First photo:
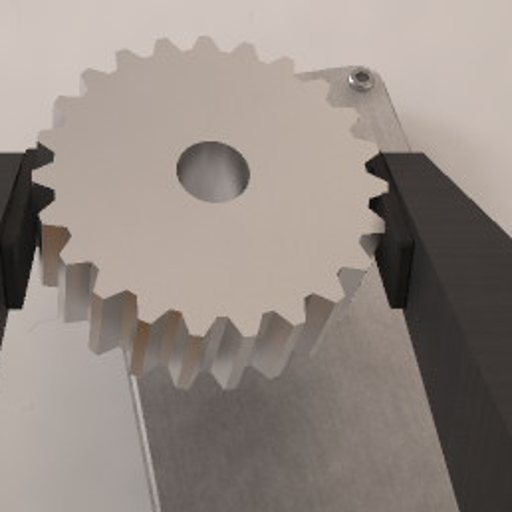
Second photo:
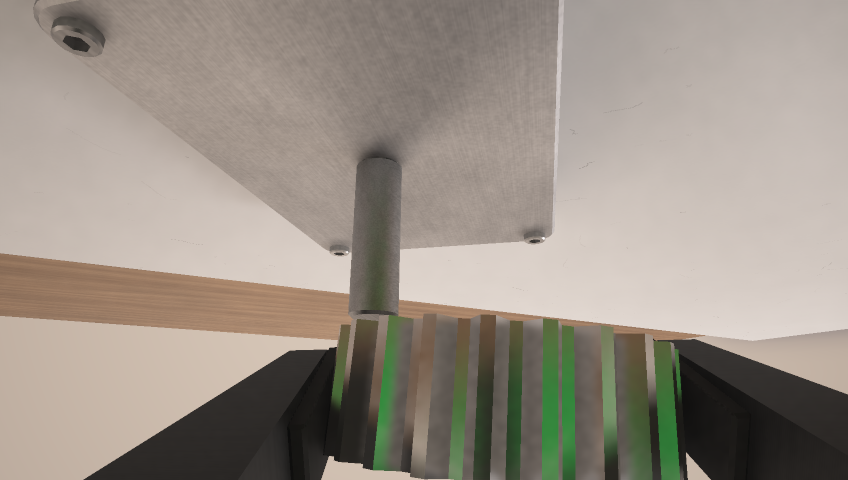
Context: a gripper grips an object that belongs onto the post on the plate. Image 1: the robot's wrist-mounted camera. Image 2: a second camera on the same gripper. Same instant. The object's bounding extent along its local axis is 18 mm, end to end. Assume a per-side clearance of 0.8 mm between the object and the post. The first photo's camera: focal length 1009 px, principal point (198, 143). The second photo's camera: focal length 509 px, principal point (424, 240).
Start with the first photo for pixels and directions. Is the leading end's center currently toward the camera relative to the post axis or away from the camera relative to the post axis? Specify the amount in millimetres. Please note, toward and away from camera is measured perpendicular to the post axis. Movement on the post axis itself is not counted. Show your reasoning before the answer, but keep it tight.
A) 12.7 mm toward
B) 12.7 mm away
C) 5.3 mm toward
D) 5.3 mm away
The first photo: leading end at (198, 234), post at (323, 211)
The second photo: leading end at (499, 344), post at (373, 318)
Let g be the gap along the axis, d the offset away from the first photo's camera, and s the offset to the right in the first photo
s ≈ -19.6 mm
In the first photo it looks -9.4 mm out along the axis: 0.53 g + 0.84 d + 0.09 s = -9.4
In the second photo it looks 3.7 mm out along the axis: 0.98 g + 0.18 d - 0.02 s = 3.7
Solving: g = 5.7 mm, d = -12.7 mm
Answer: A
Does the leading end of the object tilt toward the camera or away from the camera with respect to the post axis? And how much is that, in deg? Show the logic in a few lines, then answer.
Leading end at (198, 234)
10 mm back along its center line: (206, 201)
If it were straight, that would be at (201, 202)
The difference has a component of 1.8 px away from the camera
At about 5.62 px/mm, that's 1.8 / 5.62 = 0.3 mm
Its tail end leans asin(0.3 / 10) = 2° that way, so its leading end points toward the camera
Answer: toward, 2°
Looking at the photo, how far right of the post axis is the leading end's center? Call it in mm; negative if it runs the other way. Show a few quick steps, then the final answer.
Leading end at (198, 234), post at (323, 211)
Gap along the axis ≈ 5.8 mm
Pushed straight on, it lands at (196, 252)
Its miss has a component of 116.9 px left
Scale that way ≈ 5.96 px/mm
Offset = 116.9 / 5.96 = 19.6 mm
Answer: -19.6
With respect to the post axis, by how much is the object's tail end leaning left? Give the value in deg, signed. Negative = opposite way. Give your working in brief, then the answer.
Leading end at (198, 234)
10 mm back along its center line: (206, 201)
If it were straight, that would be at (201, 202)
The difference has a component of 4.5 px right
At about 6.54 px/mm, that's 4.5 / 6.54 = 0.7 mm
Its tail end leans asin(0.7 / 10) = 4° that way, so its leading end points left
Answer: -4
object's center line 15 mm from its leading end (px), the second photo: (496, 442)
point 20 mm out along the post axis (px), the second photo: (368, 434)
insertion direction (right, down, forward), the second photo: [0.01, -0.94, 0.33]
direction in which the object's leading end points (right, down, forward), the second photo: [0.08, -0.95, 0.31]
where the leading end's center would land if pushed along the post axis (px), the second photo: (498, 309)
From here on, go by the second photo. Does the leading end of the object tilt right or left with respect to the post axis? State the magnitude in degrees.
right, 4°
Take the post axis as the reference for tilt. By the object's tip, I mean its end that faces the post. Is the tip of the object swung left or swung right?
It's swung right.
